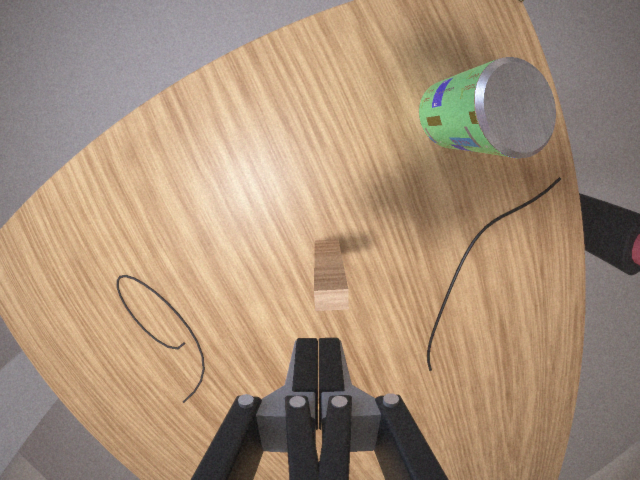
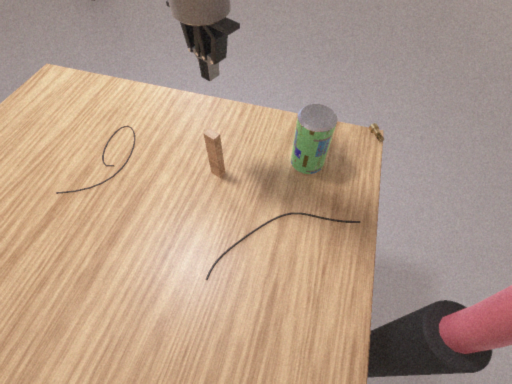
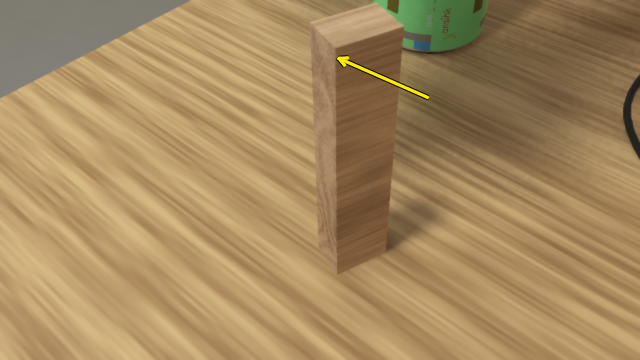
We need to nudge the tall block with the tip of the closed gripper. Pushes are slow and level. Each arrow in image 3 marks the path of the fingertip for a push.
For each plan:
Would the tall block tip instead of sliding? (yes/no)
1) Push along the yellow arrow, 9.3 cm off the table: yes
